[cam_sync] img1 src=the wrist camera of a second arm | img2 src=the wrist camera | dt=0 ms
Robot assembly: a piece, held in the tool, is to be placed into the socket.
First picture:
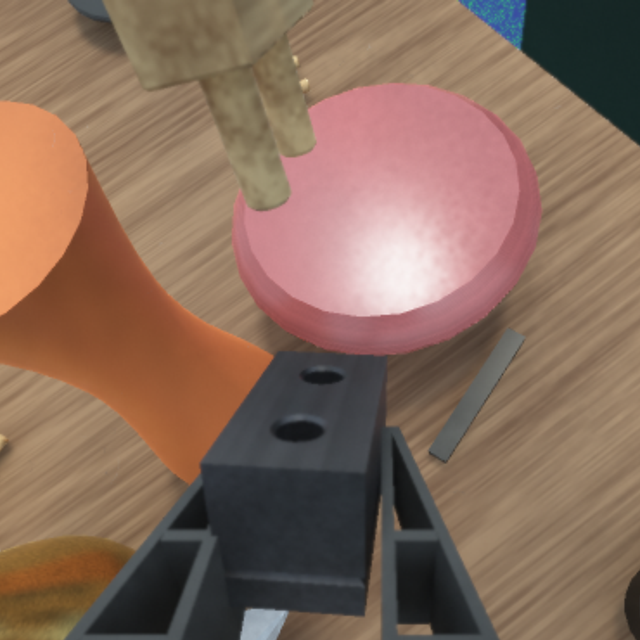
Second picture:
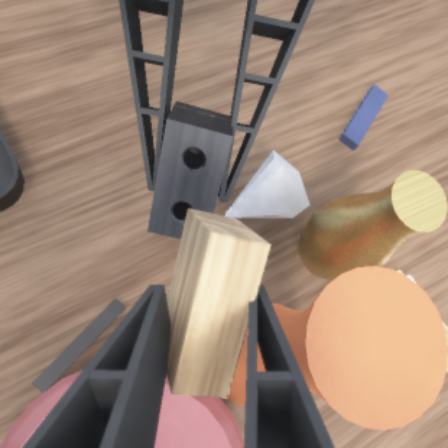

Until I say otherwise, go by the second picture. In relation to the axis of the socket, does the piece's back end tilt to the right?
yes
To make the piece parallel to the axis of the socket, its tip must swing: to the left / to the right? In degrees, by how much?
right, 12°
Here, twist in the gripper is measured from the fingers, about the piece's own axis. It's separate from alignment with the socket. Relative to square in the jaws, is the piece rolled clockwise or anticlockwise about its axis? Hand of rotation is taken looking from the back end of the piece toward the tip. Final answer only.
clockwise
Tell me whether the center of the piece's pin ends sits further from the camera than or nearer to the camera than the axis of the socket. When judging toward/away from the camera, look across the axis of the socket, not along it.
further
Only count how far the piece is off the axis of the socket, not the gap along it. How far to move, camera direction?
8 mm toward the camera.
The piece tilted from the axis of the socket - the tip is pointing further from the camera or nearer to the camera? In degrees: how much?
further, 17°
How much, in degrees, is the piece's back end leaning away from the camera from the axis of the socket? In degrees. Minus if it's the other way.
-17
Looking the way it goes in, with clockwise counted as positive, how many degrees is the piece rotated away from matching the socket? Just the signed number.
+2
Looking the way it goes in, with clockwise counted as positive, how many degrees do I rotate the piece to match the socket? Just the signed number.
-2
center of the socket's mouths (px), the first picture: (312, 398)
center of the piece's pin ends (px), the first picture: (286, 175)
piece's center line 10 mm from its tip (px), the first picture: (258, 91)
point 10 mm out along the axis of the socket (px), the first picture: (309, 331)
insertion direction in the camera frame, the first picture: [-0.02, 0.89, 0.46]
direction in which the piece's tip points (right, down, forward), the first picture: [0.21, 0.71, 0.68]
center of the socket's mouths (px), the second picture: (187, 186)
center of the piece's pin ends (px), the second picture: (185, 261)
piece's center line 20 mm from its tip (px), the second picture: (200, 287)
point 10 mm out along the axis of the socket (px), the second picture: (184, 200)
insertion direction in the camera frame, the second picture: [-0.01, -0.54, 0.84]
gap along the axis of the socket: 29 mm
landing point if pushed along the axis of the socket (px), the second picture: (194, 214)
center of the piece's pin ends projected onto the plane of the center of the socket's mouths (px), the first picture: (297, 374)
